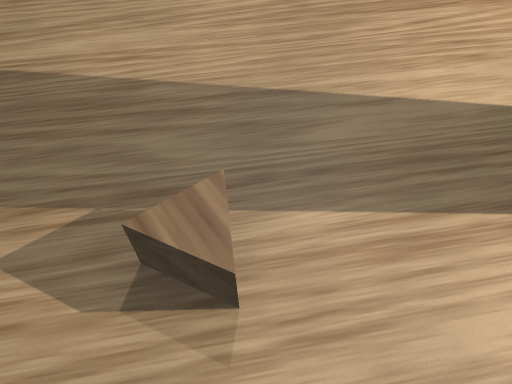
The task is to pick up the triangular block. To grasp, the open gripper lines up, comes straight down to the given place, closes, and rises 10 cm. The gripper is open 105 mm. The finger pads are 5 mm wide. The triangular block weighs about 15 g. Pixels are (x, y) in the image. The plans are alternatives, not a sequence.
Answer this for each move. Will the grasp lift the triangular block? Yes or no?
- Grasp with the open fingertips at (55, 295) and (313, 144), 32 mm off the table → No
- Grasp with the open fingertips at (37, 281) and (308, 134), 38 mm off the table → No
